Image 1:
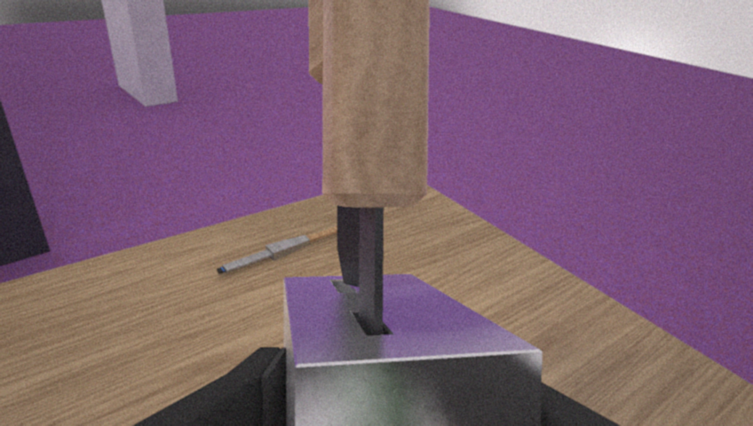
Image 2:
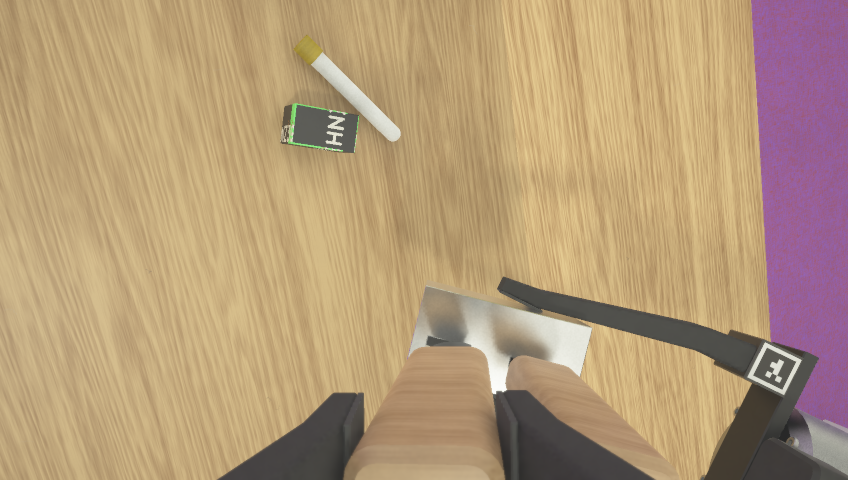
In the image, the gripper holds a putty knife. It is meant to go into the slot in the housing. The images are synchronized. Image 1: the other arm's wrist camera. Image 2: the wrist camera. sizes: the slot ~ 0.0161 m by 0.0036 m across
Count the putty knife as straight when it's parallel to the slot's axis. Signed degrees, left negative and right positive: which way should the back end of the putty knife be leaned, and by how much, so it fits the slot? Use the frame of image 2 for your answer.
+3°
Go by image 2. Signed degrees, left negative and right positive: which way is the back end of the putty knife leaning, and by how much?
-3°
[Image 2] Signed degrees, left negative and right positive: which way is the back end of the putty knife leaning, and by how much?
-3°
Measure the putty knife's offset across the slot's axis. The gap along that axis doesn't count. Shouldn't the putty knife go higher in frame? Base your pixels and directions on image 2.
No
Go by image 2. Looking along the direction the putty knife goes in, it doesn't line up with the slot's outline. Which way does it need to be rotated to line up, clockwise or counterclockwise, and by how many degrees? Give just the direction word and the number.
clockwise 15
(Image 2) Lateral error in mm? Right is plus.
2.2 mm
